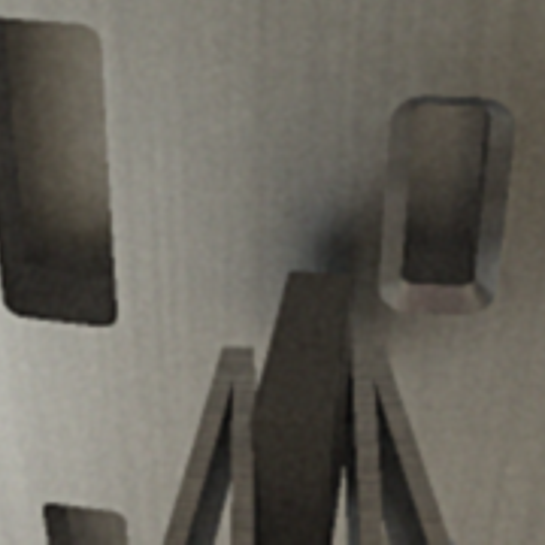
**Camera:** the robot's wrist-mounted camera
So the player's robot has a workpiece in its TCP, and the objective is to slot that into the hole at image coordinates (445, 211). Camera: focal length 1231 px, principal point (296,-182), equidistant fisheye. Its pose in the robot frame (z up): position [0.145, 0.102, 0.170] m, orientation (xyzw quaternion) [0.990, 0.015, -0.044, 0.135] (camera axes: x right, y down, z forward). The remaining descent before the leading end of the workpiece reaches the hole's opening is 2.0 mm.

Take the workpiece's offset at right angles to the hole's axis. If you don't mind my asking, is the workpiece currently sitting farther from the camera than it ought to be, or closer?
farther
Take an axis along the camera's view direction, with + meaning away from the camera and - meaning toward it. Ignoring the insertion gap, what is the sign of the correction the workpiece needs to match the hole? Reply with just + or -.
-
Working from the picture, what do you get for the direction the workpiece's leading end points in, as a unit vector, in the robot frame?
[0.03, -0.10, -0.99]
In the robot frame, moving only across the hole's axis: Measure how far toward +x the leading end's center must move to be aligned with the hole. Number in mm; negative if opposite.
9.8
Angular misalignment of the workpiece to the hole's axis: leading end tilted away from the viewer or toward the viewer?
Away
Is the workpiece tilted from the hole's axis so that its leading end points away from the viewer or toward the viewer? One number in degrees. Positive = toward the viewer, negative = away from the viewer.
-6
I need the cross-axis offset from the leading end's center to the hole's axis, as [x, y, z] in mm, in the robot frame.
[9.8, 14.5, 0.0]
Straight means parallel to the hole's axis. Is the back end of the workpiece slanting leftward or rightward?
It slants leftward.
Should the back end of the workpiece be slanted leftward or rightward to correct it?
It should be slanted rightward.
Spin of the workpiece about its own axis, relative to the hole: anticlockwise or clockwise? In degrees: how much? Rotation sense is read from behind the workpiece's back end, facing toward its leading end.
Anticlockwise, 1°
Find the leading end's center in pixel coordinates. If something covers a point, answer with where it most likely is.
(319,352)
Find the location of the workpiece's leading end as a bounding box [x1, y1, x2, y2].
[293, 273, 348, 426]
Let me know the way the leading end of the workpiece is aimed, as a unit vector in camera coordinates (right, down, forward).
[0.12, -0.17, 0.98]
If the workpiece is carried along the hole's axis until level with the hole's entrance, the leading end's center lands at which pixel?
(321,338)
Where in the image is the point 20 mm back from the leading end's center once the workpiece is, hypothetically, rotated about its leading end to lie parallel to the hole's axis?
(299,518)
